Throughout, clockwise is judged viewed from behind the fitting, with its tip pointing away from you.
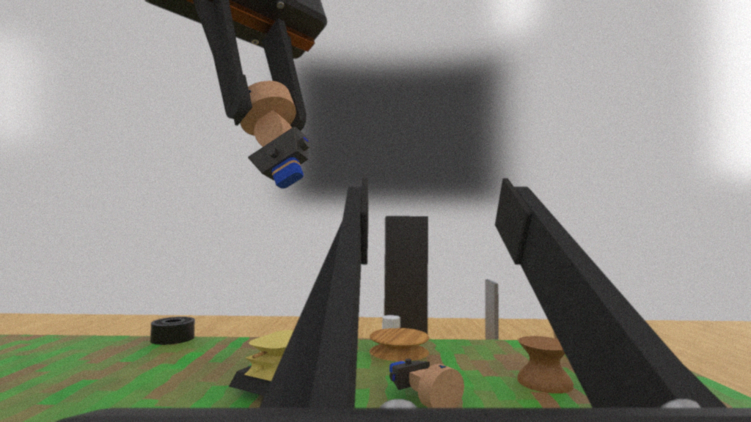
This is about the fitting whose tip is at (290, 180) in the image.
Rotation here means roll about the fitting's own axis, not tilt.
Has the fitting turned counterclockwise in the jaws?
yes
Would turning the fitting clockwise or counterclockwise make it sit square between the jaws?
clockwise
